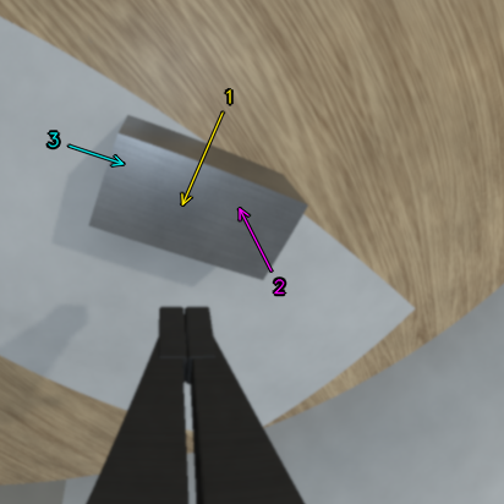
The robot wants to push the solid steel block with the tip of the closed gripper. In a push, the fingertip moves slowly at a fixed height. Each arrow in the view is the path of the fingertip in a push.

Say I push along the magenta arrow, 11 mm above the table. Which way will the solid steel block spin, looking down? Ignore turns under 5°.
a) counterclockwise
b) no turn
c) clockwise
a
